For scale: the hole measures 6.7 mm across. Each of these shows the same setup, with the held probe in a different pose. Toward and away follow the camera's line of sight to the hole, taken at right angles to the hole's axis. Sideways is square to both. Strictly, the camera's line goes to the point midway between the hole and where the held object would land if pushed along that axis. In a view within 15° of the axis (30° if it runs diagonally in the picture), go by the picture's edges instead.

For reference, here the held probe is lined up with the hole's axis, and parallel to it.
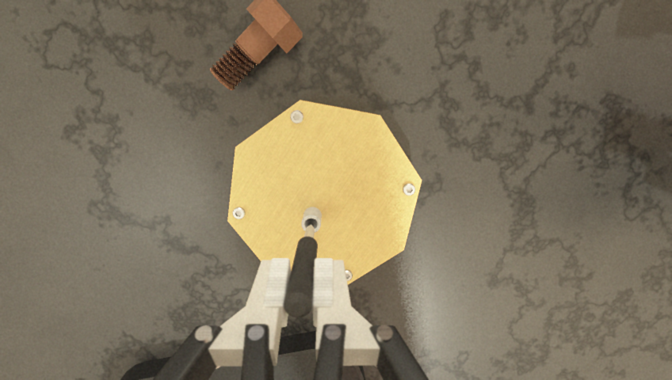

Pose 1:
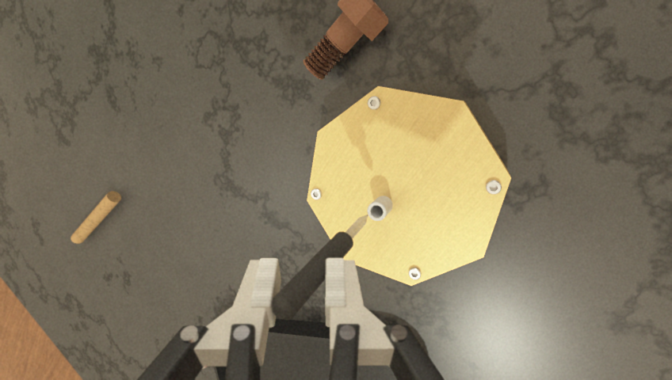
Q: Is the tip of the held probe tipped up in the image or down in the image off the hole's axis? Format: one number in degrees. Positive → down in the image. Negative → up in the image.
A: -10

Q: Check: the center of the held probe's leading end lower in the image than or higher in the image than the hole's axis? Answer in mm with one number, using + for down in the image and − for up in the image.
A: -0.2

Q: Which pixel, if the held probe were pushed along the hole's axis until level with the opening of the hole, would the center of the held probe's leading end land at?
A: (372, 210)

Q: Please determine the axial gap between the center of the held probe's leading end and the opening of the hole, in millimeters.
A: 8.1 mm

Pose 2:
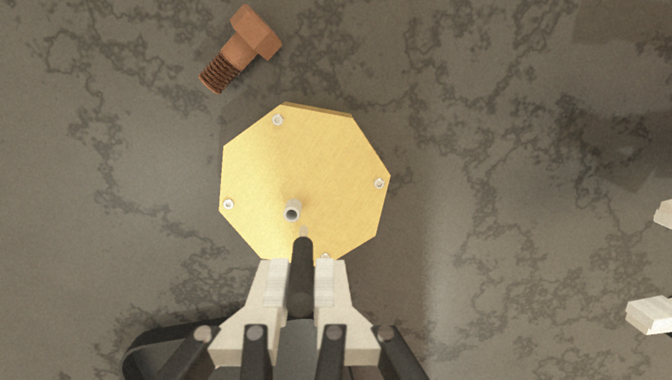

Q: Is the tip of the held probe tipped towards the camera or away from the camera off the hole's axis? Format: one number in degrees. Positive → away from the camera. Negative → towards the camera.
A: 5

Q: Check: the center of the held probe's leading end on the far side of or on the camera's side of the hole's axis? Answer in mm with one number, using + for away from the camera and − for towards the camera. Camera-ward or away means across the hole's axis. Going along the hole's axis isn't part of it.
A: -7.8

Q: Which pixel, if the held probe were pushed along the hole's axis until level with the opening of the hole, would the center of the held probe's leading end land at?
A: (307, 206)

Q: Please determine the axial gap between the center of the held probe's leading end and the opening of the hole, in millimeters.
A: 25.3 mm

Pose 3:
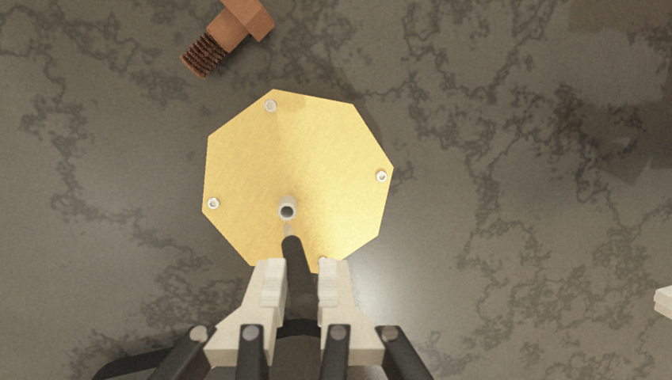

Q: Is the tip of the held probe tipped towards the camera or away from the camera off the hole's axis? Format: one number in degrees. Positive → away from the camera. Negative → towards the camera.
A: 0

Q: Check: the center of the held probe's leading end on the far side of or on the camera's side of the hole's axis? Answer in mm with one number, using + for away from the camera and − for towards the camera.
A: 3.5

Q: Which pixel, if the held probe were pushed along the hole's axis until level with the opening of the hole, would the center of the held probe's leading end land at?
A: (286, 218)

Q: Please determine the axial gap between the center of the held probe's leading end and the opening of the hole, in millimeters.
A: 6.4 mm

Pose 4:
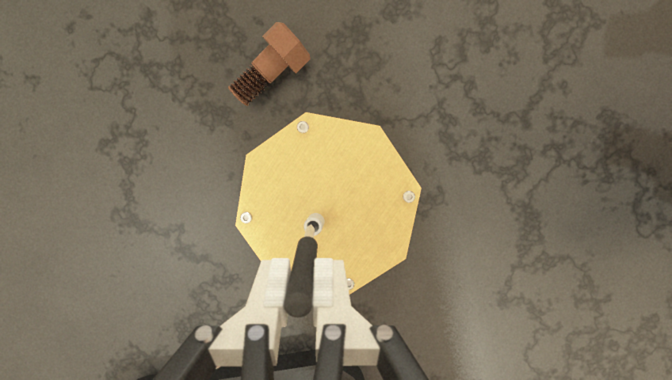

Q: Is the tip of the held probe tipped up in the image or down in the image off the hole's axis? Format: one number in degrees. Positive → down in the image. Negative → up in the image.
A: -9

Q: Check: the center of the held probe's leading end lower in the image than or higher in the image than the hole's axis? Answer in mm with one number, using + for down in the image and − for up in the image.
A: -2.6

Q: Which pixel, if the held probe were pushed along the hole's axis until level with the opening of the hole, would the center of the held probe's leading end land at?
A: (312, 222)

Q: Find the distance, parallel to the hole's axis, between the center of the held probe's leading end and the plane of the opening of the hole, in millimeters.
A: Unclear from nearly end-on: roughly 2 to 21 mm. A side view would settle it.

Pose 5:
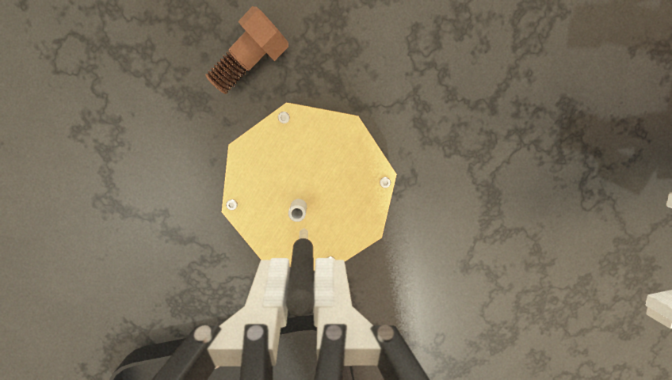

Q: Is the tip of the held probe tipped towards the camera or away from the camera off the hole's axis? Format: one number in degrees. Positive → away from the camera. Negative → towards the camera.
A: 2

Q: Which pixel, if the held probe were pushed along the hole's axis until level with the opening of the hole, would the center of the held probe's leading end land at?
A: (306, 215)

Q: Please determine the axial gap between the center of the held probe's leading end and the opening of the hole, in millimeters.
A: 21.6 mm

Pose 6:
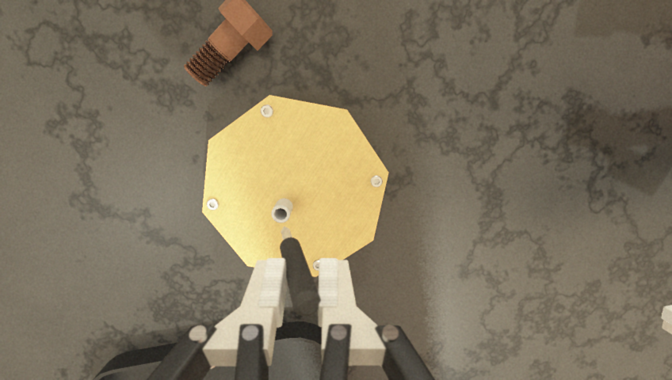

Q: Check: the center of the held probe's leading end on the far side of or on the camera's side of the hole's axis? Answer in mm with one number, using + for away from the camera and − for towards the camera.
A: 1.7

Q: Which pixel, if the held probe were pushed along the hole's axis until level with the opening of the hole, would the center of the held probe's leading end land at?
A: (286, 220)

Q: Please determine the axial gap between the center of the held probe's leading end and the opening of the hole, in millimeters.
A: 10.5 mm

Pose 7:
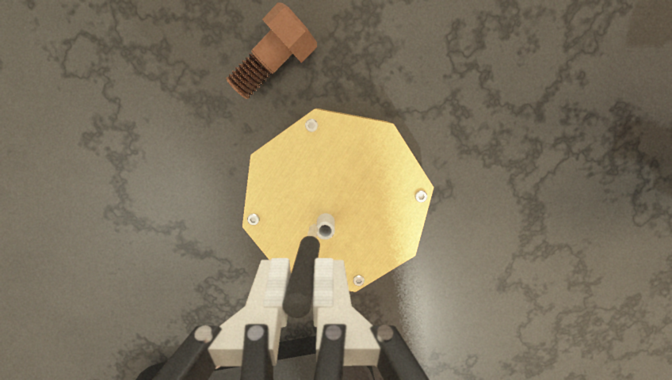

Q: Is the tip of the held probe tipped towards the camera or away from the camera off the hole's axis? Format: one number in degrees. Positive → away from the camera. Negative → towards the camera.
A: -1

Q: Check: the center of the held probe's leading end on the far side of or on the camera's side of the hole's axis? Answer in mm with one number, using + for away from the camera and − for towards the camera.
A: -4.5

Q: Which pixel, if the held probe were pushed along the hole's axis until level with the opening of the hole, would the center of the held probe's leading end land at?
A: (314, 222)

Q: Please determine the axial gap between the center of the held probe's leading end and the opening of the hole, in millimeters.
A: 2.9 mm
